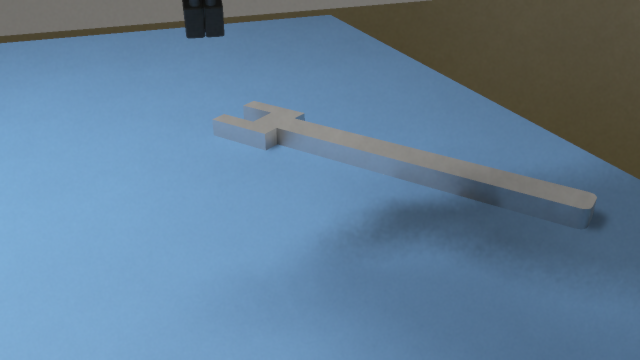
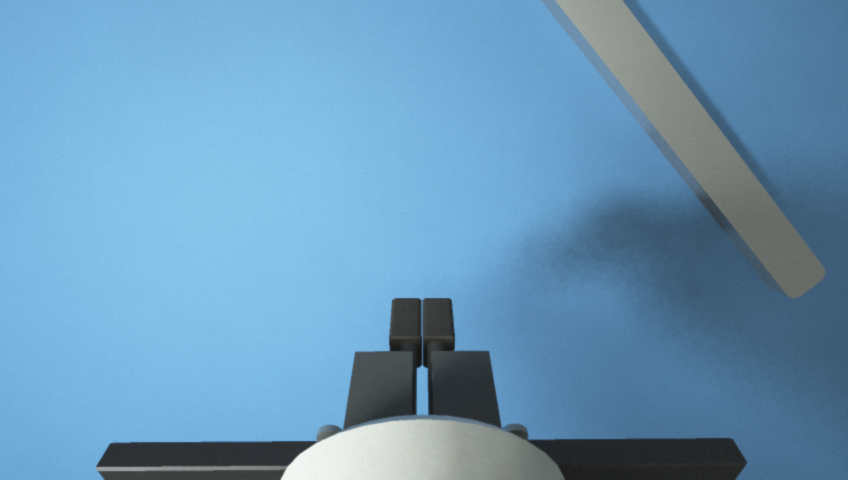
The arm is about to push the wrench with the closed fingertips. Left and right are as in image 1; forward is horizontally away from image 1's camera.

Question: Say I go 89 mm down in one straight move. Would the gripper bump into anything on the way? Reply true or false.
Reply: false
